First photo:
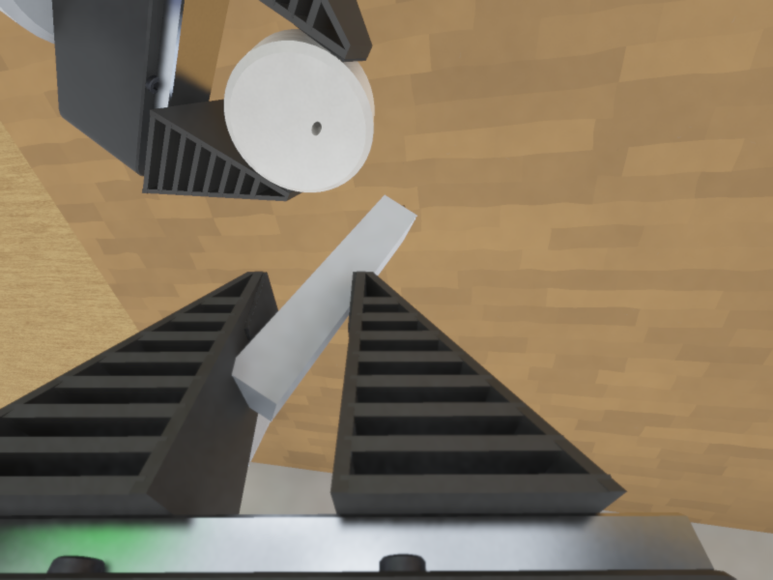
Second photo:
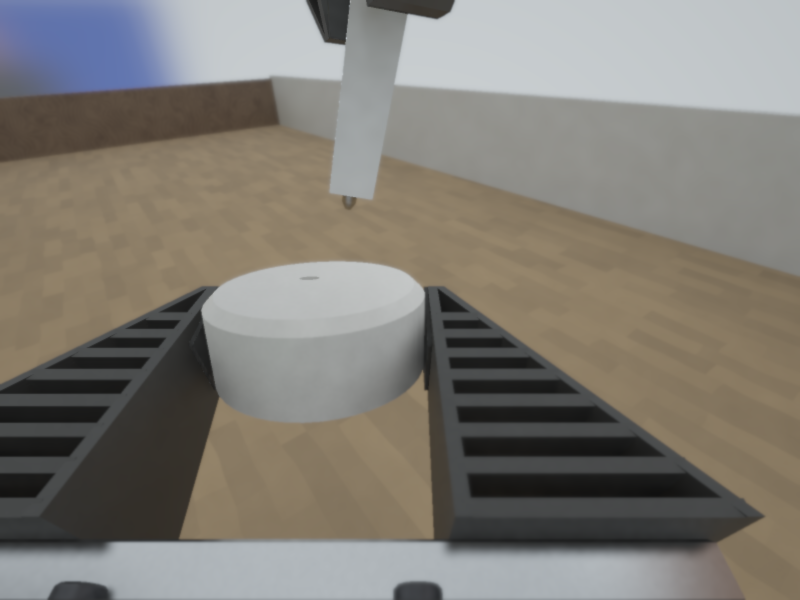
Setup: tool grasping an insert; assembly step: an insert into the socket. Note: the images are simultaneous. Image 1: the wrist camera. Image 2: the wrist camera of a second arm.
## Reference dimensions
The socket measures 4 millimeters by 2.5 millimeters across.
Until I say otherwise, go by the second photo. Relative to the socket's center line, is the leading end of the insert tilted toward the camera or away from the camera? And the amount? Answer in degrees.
away, 25 degrees
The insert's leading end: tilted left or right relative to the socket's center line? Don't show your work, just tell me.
left
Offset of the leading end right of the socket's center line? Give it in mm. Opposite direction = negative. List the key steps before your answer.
Leading end at (347,208), socket at (309,278)
Gap along the axis ≈ 10.3 mm
Pushed straight in, it lands at (350,248)
Its miss has a component of 41.6 px right
Scale that way ≈ 4.38 px/mm
Offset = 41.6 / 4.38 = 9.5 mm
Final answer: 9.5
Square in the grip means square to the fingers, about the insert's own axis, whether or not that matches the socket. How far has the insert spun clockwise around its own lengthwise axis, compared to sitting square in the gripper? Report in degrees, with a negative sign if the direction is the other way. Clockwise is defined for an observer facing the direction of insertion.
21
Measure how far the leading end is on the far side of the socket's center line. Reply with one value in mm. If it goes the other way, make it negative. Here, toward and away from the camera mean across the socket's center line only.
28.0
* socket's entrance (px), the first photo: (316,128)
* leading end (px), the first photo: (403,207)
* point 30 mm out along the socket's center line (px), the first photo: (298,183)
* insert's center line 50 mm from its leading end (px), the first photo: (300,334)
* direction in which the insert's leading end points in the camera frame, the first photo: [0.43, -0.64, 0.63]
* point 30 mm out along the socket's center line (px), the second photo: (294,109)
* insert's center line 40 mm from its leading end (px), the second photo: (375,24)
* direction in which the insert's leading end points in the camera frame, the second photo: [-0.22, 0.73, 0.65]
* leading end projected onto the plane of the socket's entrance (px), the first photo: (402,188)
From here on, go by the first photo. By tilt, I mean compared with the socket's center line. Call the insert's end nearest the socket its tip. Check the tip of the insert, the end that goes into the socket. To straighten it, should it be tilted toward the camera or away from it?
Away from it
